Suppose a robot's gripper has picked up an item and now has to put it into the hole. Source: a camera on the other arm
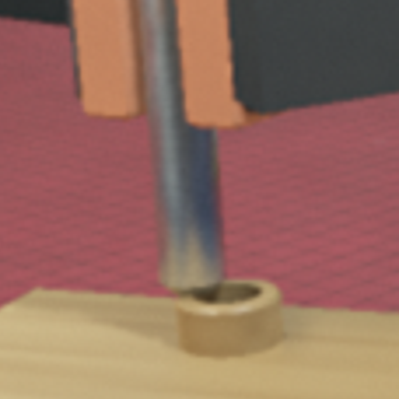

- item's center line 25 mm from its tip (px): [177, 56]
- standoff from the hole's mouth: 0.2 mm
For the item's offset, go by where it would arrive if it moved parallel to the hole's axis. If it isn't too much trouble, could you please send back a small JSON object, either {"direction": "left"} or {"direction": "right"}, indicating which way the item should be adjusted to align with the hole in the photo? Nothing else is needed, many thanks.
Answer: {"direction": "right"}
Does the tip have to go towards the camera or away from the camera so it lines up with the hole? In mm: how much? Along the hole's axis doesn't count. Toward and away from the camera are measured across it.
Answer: towards, 2.1 mm
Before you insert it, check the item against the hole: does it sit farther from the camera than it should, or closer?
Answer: Farther
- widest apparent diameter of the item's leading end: 44 px
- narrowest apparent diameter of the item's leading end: 13 px
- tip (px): [193, 289]
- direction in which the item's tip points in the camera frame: [0.05, 0.97, 0.24]
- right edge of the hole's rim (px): [262, 290]
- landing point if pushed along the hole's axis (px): [193, 290]
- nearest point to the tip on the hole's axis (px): [227, 292]
